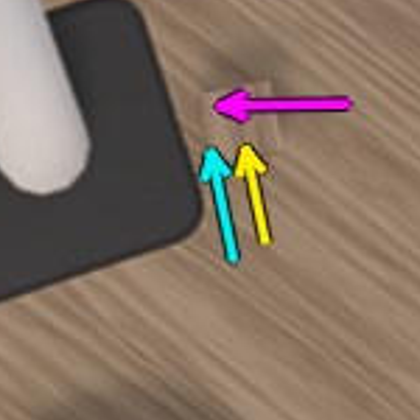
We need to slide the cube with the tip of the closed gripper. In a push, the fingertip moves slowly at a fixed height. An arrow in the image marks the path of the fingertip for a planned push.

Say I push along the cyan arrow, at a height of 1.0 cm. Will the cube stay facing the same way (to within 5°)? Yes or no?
No
